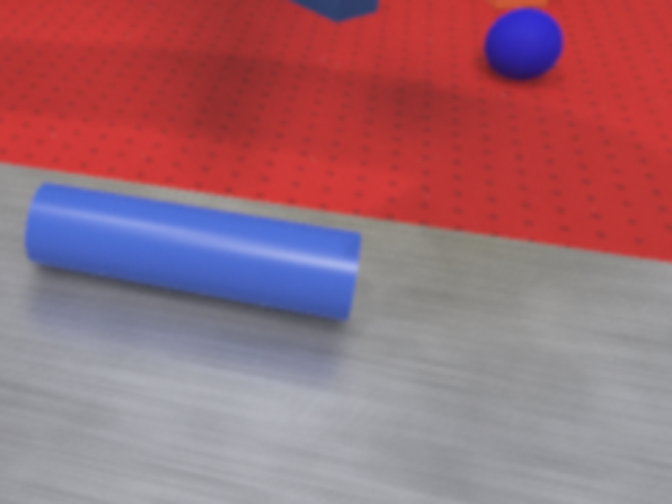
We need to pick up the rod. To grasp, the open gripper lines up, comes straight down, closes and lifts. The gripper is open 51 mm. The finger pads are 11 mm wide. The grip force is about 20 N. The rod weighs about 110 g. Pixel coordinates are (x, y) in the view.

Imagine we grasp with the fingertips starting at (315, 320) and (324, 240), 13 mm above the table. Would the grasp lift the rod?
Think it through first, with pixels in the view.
Way in: clear.
The fingers overlap it by 21 mm from their tips.
Width at the pads: 34 mm
Once gripped, the pads press on it head-on.
Weight: about 110 g
Center of mass: (189, 248), 53 mm horizontally from the middle of where it's gripped
The pads can hold that.
Answer: Yes
